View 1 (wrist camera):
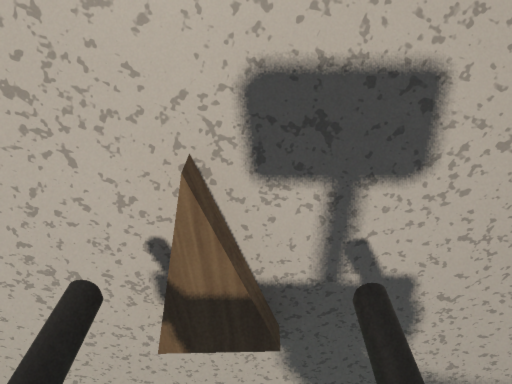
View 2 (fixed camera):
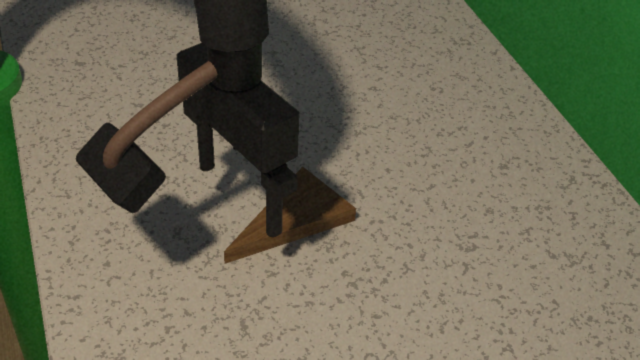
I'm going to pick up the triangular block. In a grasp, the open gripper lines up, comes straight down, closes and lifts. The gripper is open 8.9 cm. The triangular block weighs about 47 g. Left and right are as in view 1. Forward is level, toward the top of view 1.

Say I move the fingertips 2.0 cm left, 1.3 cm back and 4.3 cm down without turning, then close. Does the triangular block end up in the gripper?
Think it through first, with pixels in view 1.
Open fingertips: [105, 238] and [286, 240]
Their height above the table: 0.5 cm
Way in: clear.
The fingers overlap it by 1.2 cm from their tips.
Width at the pads: 2.7 cm
Once gripped, the pads press on it about 15° from head-on.
Weight: about 47 g
Center of mass: [211, 296], 3.8 cm horizontally from the middle of where it's gripped
The pads can hold that.
Answer: Yes.
